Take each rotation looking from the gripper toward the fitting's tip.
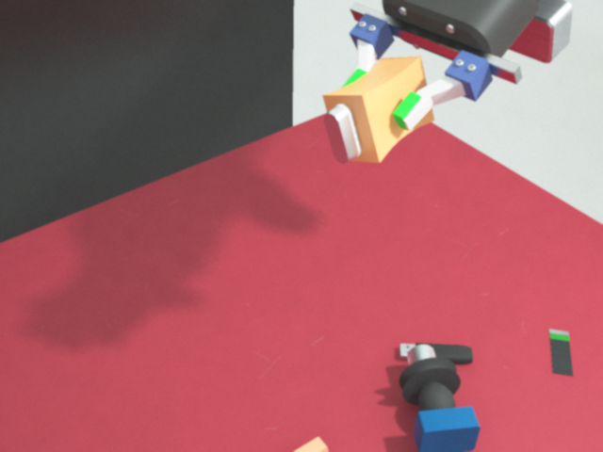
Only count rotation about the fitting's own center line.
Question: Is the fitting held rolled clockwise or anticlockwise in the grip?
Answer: Clockwise
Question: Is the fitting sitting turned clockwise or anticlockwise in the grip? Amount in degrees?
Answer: Clockwise, 19°
